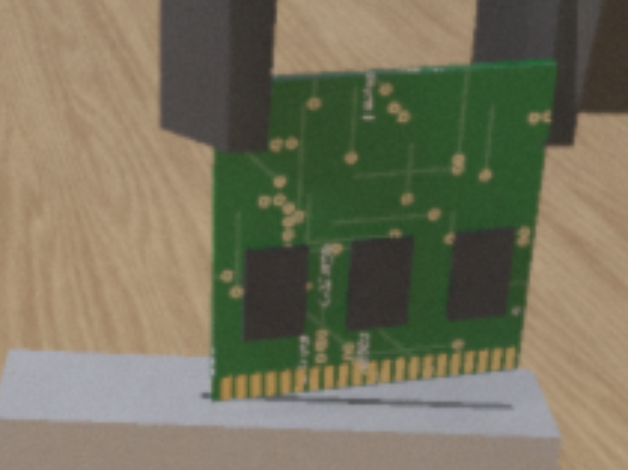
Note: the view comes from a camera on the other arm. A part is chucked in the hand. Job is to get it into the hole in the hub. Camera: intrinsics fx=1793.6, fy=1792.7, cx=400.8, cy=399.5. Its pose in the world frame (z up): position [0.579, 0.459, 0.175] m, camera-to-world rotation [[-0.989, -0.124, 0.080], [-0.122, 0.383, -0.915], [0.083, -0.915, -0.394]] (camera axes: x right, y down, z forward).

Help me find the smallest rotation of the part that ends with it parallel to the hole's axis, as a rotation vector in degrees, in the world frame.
[11, 1, 0]
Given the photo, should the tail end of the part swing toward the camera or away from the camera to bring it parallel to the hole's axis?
Away
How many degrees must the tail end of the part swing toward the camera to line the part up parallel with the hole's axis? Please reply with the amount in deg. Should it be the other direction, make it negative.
-11
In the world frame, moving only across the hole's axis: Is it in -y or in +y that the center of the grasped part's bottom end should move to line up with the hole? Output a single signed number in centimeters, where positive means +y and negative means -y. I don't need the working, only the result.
-0.4
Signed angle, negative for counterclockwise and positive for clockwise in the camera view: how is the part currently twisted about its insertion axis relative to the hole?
-12°
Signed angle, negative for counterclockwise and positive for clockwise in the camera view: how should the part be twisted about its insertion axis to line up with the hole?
12°
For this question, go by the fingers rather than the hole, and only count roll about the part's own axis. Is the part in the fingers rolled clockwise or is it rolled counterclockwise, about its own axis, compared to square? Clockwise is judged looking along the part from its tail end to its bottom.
Clockwise
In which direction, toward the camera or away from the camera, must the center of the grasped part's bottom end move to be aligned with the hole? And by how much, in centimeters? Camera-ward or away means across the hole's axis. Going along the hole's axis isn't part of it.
Away, 0.4 cm
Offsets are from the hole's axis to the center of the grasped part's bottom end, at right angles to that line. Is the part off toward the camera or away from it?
toward
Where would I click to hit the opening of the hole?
[358, 401]
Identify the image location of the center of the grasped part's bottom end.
[366, 383]
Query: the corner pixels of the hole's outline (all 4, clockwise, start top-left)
[201, 392], [512, 404], [514, 409], [201, 398]
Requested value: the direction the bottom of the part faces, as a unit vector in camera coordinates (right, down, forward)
[-0.07, 0.82, 0.57]
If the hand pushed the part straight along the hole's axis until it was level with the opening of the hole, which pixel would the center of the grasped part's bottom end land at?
[364, 412]
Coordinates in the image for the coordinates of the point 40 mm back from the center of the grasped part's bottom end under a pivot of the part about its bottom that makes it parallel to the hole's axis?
[390, 96]
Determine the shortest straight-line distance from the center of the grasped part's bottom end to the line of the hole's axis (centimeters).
0.4 cm
